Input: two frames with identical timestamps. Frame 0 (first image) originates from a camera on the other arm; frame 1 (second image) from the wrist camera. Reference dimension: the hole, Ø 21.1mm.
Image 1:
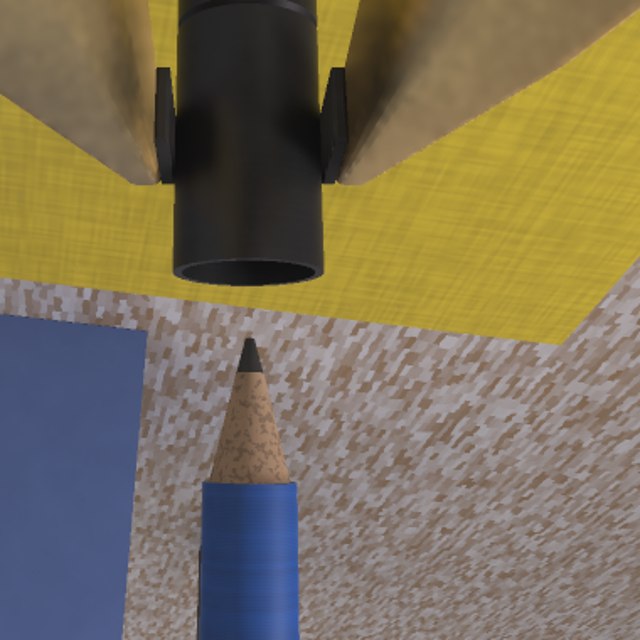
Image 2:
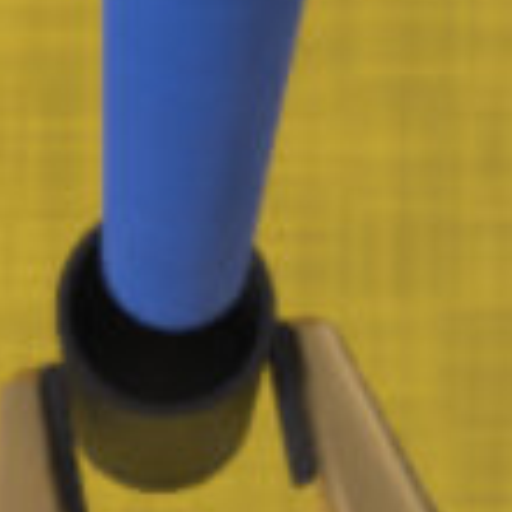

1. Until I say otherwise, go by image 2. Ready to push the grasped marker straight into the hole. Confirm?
Yes. It's lined up and straight, so push it straight in.
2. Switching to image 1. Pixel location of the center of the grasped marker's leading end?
(249, 338)
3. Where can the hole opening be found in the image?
(248, 273)
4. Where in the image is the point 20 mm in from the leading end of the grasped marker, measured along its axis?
(249, 477)
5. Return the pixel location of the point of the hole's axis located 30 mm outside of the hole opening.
(249, 474)
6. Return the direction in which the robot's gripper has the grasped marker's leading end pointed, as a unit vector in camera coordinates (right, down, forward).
[0.01, -0.96, 0.28]
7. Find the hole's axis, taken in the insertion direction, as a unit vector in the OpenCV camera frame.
[0.00, -0.96, 0.28]
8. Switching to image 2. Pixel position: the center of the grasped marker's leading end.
(170, 306)
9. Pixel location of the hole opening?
(165, 306)
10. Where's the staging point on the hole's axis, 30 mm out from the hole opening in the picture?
(170, 234)
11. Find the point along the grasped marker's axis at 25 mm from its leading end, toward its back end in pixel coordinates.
(177, 244)
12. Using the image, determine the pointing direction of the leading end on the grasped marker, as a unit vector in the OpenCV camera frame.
[-0.02, 0.37, 0.93]
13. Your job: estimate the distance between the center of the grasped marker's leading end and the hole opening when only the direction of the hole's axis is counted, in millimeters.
10
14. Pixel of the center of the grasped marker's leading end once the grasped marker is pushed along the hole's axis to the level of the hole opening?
(169, 329)
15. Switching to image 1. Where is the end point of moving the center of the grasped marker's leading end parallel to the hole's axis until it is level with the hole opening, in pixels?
(249, 270)
